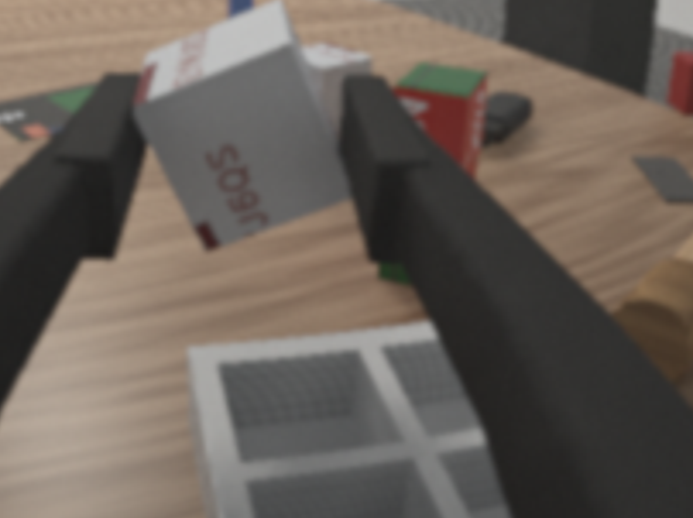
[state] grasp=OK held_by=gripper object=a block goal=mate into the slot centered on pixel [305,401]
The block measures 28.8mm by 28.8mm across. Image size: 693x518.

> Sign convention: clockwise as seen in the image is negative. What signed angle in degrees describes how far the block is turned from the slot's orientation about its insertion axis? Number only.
-9.8
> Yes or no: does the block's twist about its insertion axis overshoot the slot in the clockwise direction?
Yes
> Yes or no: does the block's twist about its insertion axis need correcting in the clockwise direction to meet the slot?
No
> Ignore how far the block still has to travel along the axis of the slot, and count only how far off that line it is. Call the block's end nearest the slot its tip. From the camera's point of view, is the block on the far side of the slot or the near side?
The far side
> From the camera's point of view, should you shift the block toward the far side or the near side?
The near side
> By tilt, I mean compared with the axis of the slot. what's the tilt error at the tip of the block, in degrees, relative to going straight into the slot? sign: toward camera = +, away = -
-5.0°
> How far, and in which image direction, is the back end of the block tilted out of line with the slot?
23.3° to the left
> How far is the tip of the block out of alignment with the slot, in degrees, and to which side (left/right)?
23.3 degrees, right
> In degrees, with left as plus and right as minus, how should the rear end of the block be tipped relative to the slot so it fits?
-23.3°
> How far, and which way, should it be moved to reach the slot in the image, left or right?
8 mm right
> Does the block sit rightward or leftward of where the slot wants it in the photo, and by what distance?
Leftward, 8 mm
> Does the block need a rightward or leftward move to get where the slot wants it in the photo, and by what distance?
Rightward, 8 mm
